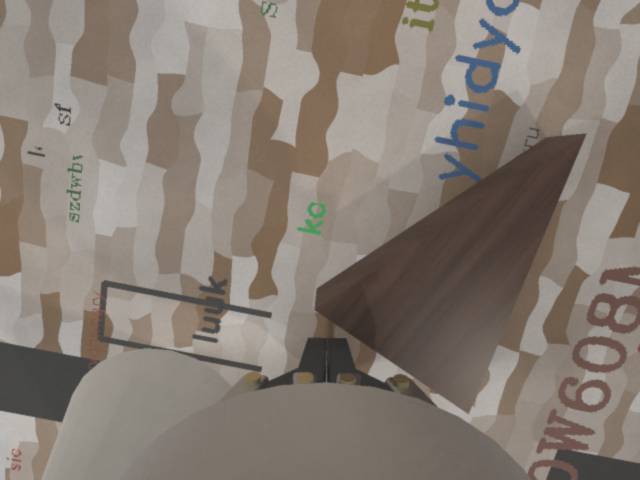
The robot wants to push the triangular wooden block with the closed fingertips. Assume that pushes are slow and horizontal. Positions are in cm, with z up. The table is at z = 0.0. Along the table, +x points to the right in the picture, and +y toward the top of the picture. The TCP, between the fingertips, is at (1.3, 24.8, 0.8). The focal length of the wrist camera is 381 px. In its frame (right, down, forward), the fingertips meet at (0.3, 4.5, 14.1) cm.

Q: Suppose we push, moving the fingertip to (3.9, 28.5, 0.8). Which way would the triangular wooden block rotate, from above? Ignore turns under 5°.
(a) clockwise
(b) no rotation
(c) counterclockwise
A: a

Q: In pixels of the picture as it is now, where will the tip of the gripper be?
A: (400, 265)

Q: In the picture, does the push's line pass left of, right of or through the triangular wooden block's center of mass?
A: Left of it
